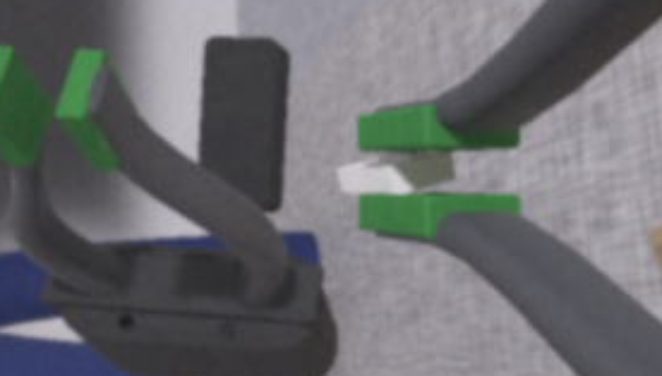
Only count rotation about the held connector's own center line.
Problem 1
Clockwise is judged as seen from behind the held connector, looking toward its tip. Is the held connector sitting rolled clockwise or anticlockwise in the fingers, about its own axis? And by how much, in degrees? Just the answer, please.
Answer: Anticlockwise, 13°

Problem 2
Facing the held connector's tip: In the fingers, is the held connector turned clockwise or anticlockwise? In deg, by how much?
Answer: Clockwise, 13°
